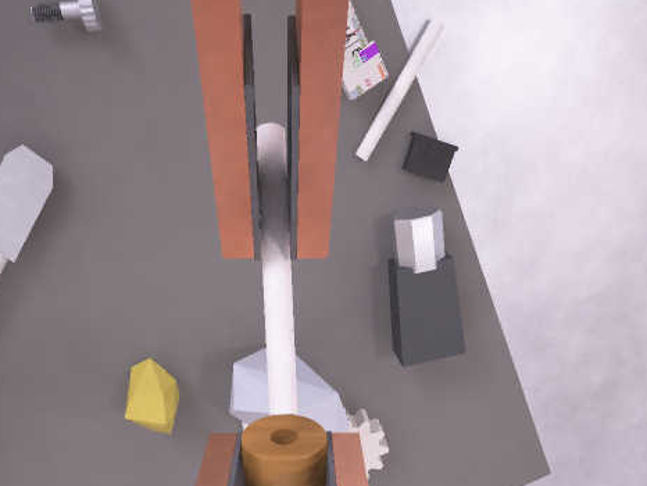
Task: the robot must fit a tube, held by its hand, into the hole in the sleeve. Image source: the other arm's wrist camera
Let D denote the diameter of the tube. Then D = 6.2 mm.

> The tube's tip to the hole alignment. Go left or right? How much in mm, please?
0.0 mm

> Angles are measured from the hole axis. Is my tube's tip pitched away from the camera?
No.

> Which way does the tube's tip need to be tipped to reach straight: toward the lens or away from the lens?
Away from the lens, by 34°.
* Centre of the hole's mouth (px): (284, 436)
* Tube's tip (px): (283, 414)
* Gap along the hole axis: 5.9 mm
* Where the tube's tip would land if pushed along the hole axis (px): (284, 436)
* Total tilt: 34 degrees
